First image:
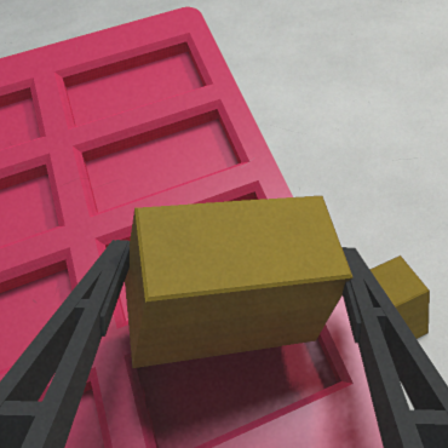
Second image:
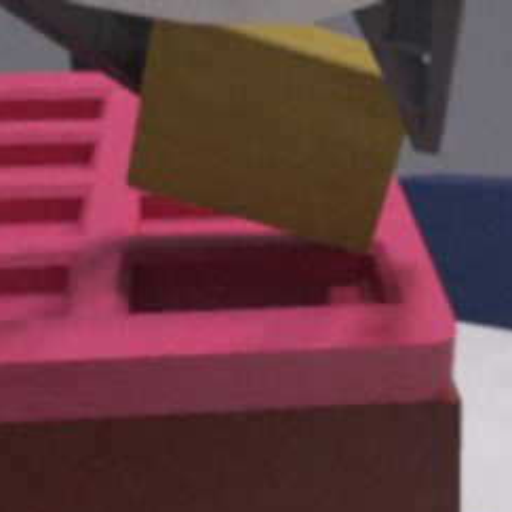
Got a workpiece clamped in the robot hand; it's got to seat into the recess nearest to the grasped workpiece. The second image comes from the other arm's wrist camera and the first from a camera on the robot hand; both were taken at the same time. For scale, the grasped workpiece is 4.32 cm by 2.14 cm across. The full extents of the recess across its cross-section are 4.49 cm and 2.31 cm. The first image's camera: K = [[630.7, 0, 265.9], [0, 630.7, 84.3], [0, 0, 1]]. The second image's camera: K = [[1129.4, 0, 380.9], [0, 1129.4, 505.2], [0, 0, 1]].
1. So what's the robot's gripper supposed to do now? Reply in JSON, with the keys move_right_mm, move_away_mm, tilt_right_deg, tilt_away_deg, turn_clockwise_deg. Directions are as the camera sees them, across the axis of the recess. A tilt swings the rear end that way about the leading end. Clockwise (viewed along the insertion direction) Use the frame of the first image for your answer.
{"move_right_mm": 1.4, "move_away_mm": -11.2, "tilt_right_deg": -15, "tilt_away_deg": -3, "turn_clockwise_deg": -9}
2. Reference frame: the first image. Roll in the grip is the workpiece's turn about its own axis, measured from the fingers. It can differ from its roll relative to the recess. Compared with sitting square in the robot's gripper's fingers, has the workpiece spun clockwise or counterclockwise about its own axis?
counterclockwise
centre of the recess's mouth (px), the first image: (236, 369)
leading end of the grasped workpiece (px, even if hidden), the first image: (219, 311)
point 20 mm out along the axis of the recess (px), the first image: (231, 339)
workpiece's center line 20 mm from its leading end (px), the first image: (235, 267)
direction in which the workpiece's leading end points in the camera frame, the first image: [-0.22, 0.72, 0.65]
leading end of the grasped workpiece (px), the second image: (254, 202)
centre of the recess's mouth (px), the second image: (257, 275)
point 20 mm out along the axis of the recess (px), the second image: (252, 164)
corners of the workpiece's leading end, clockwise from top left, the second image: (149, 153), (366, 216), (364, 254), (128, 187)
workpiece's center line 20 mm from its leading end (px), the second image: (280, 92)
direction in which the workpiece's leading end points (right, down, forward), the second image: [-0.29, 0.80, 0.52]
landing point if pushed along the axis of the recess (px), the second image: (256, 249)
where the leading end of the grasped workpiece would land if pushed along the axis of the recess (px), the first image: (222, 325)
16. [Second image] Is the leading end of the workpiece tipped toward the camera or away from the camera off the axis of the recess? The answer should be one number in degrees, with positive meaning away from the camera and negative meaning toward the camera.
-1.3
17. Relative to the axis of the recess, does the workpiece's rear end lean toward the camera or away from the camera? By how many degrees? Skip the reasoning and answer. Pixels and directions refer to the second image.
away, 1.3 degrees
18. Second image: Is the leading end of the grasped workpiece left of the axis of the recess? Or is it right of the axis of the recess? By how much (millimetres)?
0.0 mm
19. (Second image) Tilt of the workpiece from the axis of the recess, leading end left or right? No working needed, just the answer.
left
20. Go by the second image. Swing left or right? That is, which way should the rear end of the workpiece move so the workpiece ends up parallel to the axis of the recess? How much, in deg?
left, 15.5 degrees
